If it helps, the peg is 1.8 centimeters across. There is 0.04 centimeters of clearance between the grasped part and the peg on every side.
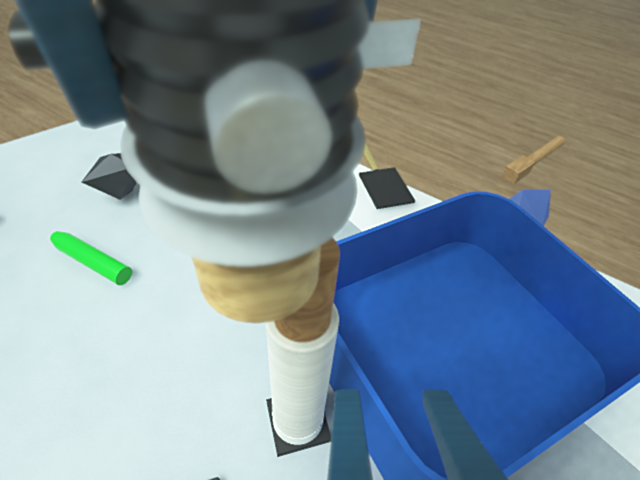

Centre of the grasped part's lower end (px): (259, 272)
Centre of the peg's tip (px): (305, 251)
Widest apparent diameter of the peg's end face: 69 px
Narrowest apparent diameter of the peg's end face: 53 px
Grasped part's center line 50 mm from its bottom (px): (242, 79)
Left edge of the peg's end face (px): (270, 252)
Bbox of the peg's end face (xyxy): [270, 226, 339, 279]
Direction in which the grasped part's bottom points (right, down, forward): [-0.05, 0.67, 0.74]
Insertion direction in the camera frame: [-0.05, 0.67, 0.74]

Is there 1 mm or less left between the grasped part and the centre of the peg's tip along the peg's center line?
Yes
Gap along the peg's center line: 0.3 mm
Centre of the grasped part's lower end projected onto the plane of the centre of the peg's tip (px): (259, 273)

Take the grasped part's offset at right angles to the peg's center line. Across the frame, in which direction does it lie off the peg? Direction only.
left

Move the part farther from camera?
Yes

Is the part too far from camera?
No
